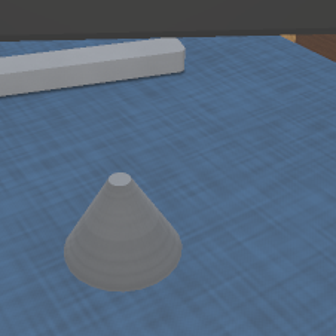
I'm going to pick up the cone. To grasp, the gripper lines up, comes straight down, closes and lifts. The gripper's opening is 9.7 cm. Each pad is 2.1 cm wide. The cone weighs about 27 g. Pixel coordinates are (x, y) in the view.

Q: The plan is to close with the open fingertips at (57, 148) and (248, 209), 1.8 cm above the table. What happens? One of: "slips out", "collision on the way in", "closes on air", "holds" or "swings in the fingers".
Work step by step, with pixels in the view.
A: Way in: clear.
Between the pads: nothing. They close 0.2 cm to the side of it.
Answer: closes on air
